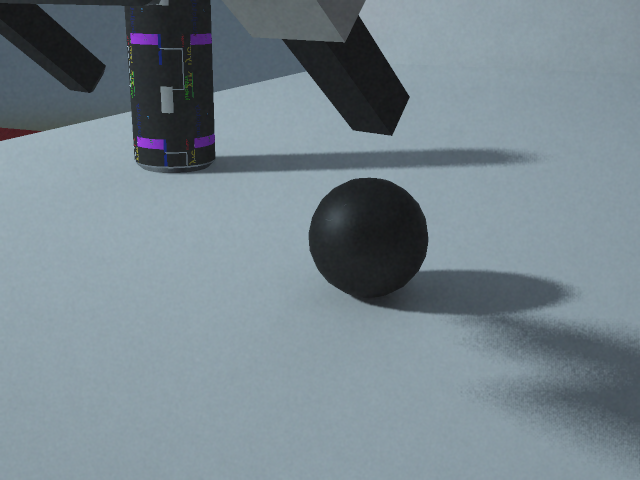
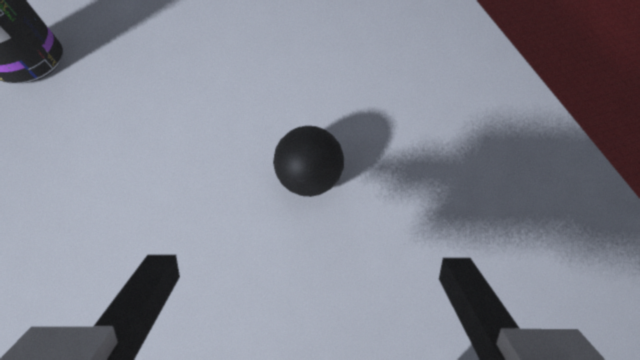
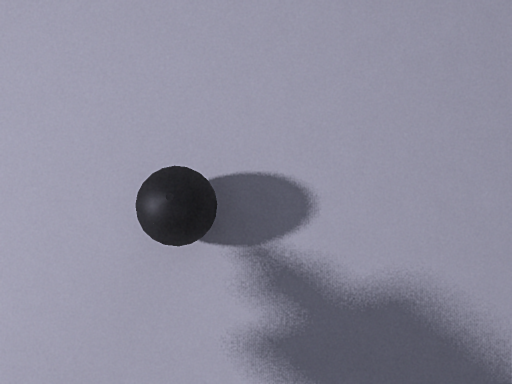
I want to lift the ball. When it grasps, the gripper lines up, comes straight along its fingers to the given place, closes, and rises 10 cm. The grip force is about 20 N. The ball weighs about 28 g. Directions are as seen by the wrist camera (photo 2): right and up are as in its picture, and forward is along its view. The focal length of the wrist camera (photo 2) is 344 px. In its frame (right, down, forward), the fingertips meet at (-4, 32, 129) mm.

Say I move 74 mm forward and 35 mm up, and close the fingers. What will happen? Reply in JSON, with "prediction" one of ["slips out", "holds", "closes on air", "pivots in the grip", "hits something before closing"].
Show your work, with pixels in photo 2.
Open fingertips: (230, 172) and (395, 174)
Their height above the table: 31 mm
Way in: clear.
The fingers overlap it by 6 mm from their tips.
They meet a corner or a slope.
That's too steep for friction to hold.
Answer: {"prediction": "slips out"}

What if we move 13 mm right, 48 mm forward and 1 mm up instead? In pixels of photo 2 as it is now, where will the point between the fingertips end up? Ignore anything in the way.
(339, 239)

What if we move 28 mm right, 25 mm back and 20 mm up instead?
(399, 217)

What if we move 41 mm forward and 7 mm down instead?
(312, 257)

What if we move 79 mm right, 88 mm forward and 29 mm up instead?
(439, 183)

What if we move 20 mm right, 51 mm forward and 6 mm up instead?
(351, 229)

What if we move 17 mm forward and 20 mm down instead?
(311, 301)

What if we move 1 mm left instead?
(307, 264)
